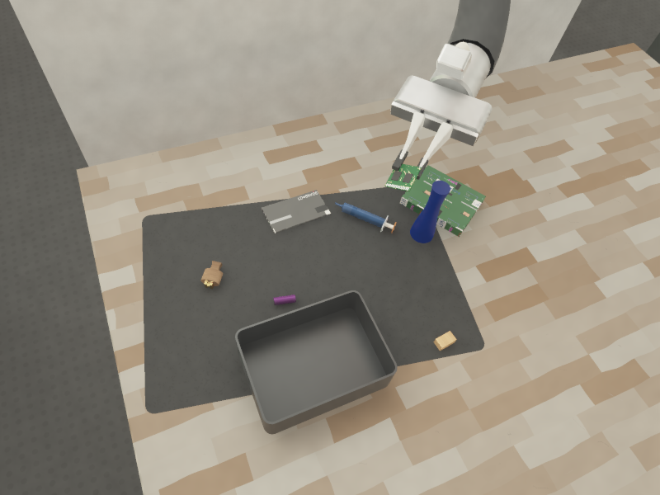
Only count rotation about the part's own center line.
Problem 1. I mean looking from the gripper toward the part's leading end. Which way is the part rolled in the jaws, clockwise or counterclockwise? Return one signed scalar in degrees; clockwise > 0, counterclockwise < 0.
17
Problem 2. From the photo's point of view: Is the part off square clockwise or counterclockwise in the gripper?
counterclockwise
